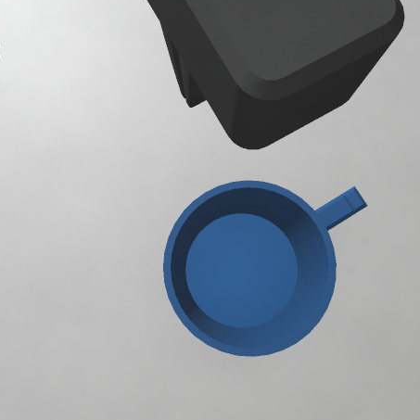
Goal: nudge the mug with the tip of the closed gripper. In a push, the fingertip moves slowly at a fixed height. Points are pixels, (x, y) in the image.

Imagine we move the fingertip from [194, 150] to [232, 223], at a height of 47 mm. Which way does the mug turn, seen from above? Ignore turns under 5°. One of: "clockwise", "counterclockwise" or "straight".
straight
